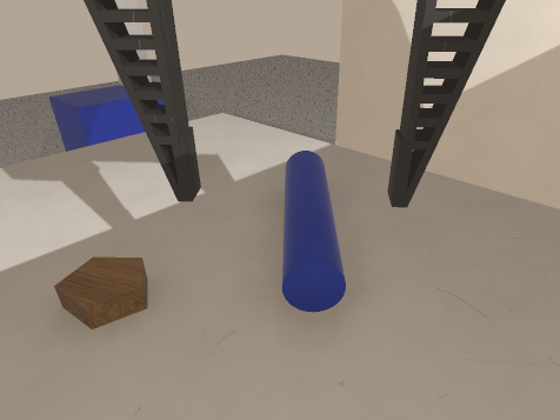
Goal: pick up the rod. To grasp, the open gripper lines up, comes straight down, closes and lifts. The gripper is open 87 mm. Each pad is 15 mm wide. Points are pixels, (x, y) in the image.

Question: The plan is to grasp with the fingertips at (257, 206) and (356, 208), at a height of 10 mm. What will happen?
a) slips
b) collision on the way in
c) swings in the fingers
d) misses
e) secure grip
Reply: e
